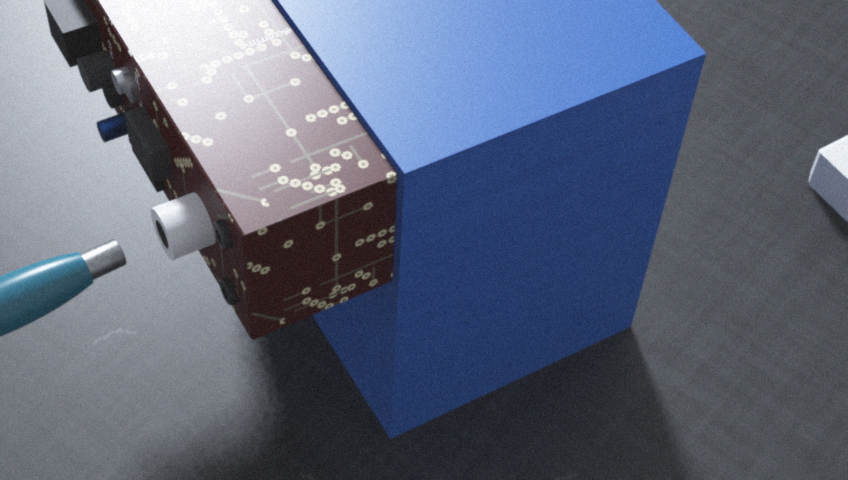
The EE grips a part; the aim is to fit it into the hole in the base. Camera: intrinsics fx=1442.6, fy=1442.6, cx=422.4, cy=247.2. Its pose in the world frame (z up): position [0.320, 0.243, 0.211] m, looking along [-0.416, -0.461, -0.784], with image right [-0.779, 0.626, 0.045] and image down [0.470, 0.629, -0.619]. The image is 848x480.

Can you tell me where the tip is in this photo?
[120, 251]
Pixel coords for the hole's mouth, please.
[162, 234]
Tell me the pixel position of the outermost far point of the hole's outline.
[159, 235]
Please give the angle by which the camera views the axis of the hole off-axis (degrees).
80
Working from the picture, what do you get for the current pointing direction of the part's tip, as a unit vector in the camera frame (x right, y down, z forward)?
[0.83, -0.42, 0.38]
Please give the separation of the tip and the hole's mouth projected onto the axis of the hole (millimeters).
6
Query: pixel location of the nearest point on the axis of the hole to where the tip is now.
[120, 250]
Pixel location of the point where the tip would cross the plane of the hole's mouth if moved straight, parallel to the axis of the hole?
[162, 235]
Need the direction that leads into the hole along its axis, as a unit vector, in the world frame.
[-0.99, 0.16, 0.00]
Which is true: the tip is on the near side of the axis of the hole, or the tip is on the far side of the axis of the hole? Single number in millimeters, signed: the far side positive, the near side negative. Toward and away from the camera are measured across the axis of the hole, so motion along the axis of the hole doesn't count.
0
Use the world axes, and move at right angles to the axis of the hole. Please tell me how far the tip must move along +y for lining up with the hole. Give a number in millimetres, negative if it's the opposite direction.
0
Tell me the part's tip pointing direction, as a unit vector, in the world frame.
[-1.00, 0.08, 0.00]
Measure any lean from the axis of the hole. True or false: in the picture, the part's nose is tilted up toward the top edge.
True
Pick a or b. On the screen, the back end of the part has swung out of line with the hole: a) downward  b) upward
a
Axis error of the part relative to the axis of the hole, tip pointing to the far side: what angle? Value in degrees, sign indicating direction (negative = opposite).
3
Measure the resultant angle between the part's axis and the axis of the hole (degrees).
5
